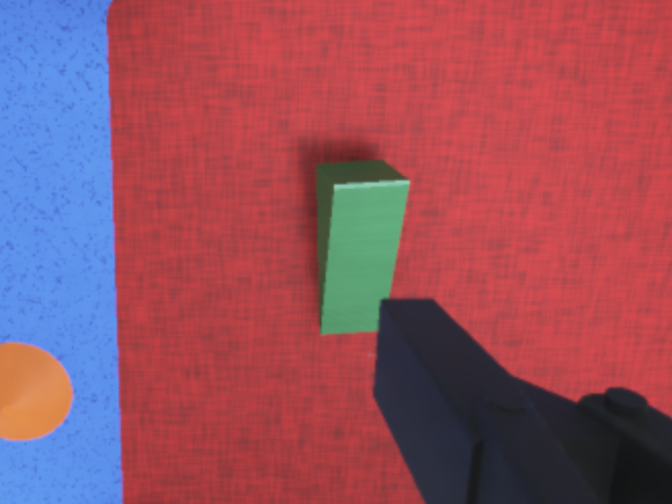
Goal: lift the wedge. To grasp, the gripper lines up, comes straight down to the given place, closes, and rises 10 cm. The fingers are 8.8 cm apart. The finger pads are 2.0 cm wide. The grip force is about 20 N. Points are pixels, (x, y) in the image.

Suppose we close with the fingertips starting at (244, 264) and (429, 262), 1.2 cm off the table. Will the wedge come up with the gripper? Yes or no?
Yes
